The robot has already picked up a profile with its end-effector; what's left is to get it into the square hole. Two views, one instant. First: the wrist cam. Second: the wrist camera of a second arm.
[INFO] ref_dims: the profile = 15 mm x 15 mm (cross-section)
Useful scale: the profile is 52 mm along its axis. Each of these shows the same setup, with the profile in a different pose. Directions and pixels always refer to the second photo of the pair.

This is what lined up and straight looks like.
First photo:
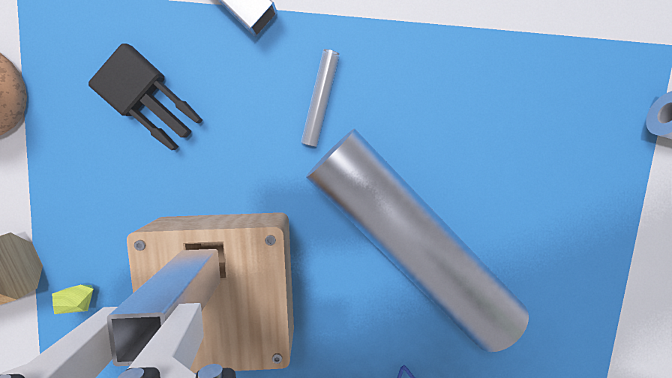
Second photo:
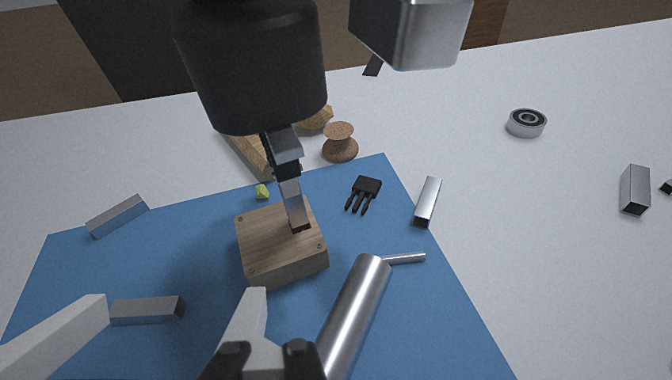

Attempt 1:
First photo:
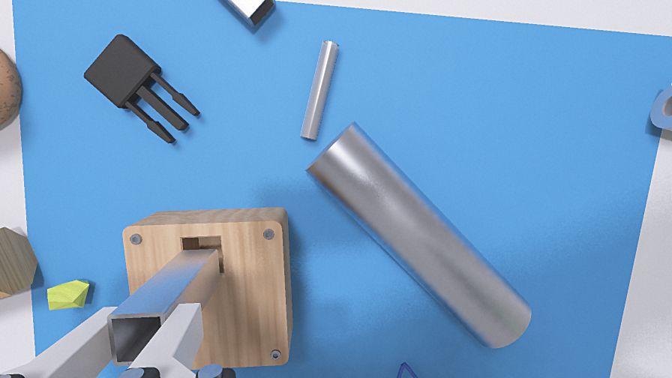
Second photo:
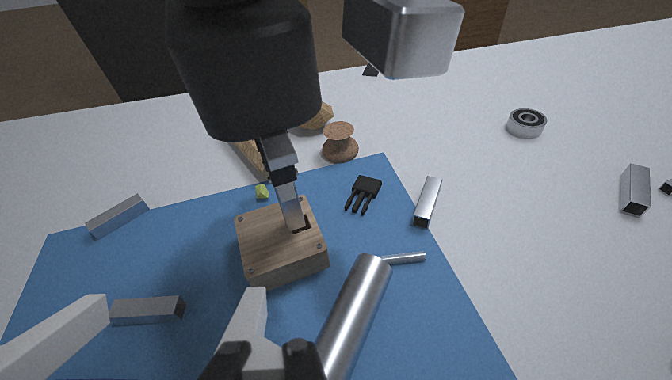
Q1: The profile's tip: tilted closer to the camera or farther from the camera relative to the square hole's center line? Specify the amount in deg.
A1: 0°
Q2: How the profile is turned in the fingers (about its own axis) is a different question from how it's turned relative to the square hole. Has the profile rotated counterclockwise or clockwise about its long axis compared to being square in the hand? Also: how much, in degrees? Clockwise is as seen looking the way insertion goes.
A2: 0°
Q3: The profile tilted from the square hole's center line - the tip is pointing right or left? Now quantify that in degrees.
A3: 0°
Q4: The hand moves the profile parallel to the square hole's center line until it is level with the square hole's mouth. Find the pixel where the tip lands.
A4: (295, 225)

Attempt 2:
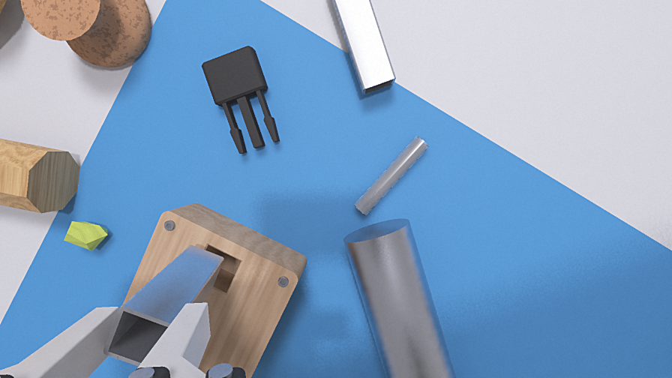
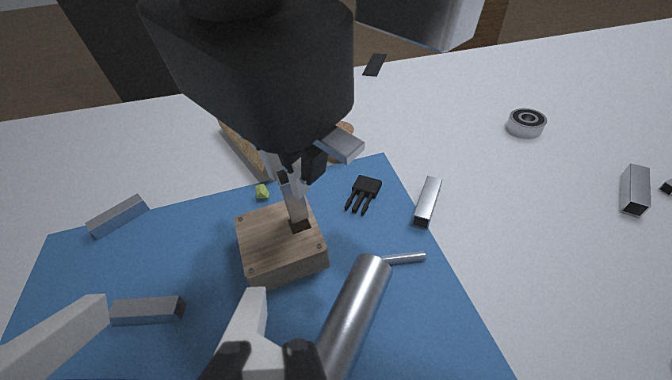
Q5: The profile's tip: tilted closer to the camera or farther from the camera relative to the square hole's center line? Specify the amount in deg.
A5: 8° farther
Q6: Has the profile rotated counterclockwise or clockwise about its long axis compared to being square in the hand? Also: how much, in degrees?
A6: 25° clockwise
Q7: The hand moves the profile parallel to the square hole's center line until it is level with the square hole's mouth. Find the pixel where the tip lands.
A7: (299, 219)

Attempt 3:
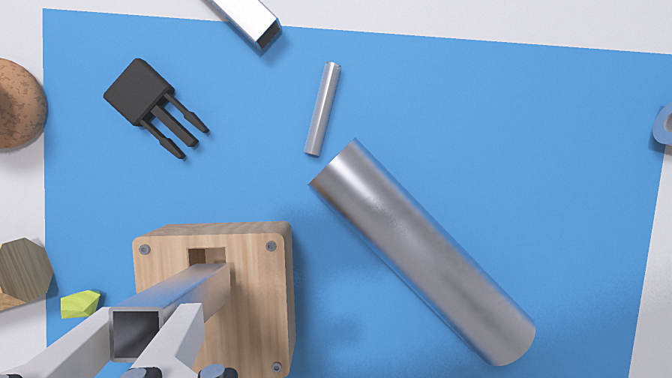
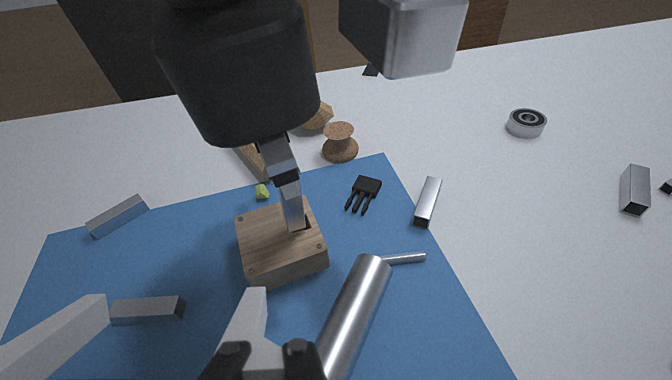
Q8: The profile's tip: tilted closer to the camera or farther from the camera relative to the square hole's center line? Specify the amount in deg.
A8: 3° closer
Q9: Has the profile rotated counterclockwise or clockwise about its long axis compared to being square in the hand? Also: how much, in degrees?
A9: 0°
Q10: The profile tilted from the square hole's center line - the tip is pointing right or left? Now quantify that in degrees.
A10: 5° left
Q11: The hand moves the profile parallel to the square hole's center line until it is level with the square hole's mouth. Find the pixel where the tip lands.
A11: (296, 229)
